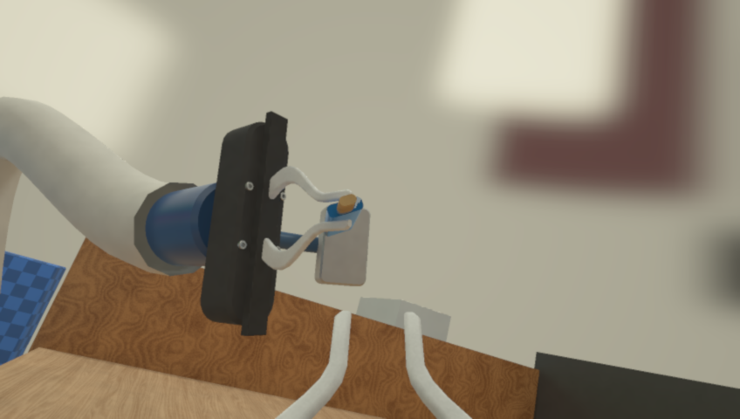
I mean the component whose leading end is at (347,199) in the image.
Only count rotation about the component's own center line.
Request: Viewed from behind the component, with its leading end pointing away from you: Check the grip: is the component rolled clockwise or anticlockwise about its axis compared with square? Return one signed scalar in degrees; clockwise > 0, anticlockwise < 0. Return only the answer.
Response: 22
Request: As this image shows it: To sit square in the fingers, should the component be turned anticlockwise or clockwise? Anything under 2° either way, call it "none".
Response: clockwise
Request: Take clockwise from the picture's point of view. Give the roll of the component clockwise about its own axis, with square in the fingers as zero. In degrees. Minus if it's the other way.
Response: -22
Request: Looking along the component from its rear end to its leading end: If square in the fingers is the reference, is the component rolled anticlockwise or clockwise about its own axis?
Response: clockwise
